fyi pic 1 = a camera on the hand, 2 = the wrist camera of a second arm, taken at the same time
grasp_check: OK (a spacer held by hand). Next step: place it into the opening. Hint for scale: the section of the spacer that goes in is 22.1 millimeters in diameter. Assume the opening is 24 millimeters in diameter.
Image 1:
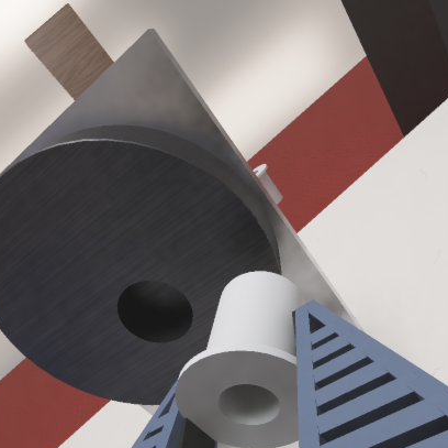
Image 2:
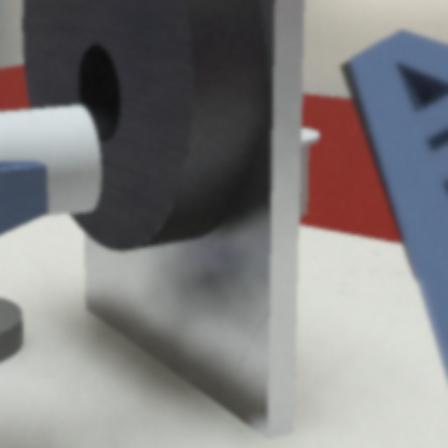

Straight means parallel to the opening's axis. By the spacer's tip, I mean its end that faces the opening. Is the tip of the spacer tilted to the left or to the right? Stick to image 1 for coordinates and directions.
The tip is tilted to the right.
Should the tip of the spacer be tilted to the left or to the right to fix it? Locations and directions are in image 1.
The tip should be tilted to the left.
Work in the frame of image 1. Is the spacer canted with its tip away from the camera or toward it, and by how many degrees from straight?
Tip toward the camera, 5.3°
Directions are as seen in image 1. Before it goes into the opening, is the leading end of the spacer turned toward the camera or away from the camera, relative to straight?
toward
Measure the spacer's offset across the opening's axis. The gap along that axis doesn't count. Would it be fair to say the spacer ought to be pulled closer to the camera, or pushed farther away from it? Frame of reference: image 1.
pushed
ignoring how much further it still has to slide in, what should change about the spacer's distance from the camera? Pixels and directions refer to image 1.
make it farther
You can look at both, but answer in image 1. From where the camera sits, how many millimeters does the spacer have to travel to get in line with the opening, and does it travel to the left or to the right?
29.5 mm, to the left
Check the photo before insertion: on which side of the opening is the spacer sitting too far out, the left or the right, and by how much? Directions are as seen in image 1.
The right, 29.5 mm
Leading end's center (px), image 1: [262, 307]
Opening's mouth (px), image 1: [155, 313]
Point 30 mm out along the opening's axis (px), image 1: [133, 376]
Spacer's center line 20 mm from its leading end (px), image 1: [254, 362]
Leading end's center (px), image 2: [83, 158]
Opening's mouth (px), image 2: [98, 93]
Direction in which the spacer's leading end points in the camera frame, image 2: [0.93, -0.11, 0.34]
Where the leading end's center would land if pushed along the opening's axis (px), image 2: [174, 147]
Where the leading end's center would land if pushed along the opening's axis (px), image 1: [261, 268]
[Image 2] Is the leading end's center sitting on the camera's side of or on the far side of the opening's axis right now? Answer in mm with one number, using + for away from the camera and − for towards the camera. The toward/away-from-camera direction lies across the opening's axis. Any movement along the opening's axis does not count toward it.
-34.8
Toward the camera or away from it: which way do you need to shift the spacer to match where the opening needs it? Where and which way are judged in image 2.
Away
